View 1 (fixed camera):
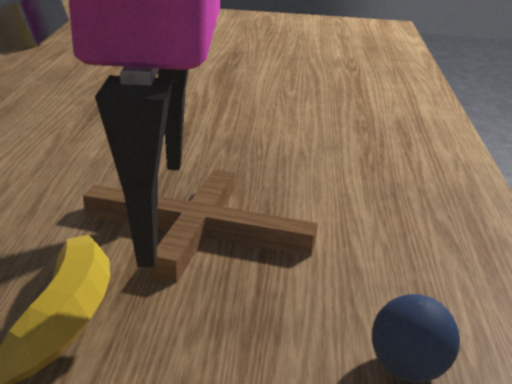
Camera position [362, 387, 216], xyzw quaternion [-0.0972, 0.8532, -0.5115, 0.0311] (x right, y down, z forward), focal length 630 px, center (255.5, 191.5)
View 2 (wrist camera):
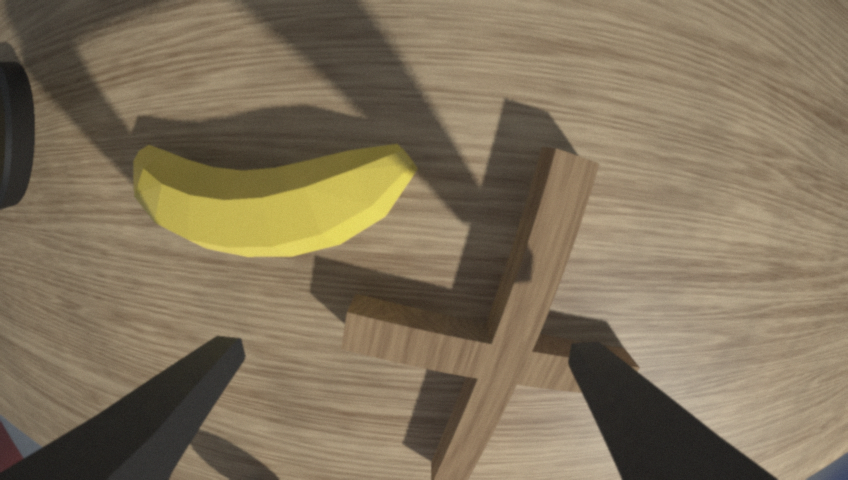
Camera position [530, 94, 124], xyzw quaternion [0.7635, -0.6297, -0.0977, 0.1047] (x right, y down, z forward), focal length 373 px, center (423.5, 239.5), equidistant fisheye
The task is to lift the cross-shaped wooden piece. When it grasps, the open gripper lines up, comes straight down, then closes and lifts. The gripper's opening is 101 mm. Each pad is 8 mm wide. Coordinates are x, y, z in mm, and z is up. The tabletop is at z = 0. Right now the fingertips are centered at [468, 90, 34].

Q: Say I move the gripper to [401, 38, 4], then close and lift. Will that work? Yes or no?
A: Yes
